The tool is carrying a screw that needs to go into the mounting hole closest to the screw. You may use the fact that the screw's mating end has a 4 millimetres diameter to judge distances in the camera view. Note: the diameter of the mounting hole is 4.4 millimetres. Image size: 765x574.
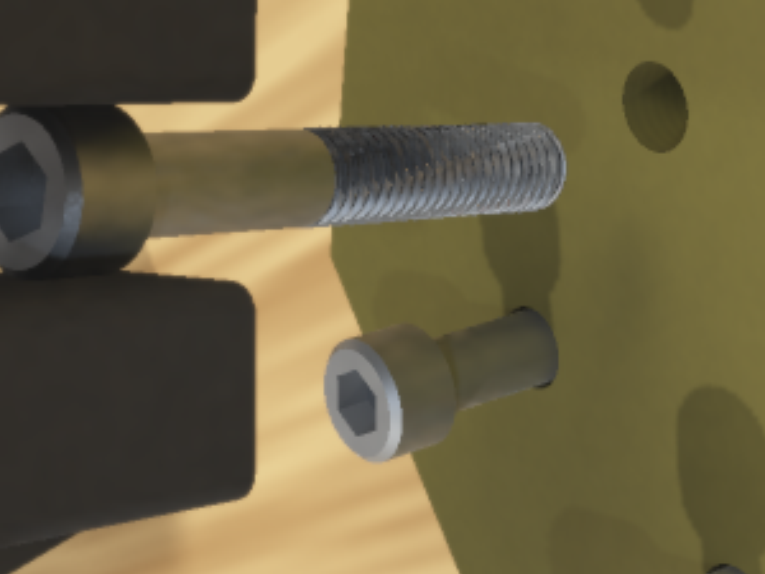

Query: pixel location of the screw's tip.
(534, 166)
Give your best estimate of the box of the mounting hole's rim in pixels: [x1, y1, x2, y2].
[622, 61, 687, 152]
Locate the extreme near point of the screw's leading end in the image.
(569, 159)
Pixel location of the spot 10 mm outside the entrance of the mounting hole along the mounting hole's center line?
(492, 146)
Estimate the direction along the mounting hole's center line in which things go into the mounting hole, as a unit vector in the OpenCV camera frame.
[0.79, -0.16, 0.60]
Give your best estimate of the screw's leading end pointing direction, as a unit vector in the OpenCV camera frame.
[0.66, 0.00, 0.75]
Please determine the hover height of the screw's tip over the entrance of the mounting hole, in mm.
8.7 mm
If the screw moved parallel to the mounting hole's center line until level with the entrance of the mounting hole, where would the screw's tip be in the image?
(673, 131)
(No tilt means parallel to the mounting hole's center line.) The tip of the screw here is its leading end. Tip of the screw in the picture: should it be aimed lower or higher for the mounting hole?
higher
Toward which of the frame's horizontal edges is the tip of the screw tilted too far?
Toward the bottom edge
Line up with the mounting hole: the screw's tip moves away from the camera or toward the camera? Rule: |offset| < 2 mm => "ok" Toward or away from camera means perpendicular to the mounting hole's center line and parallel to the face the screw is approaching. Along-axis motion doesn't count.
ok
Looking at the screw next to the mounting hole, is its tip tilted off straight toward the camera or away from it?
Its tip is tilted off away from the camera.
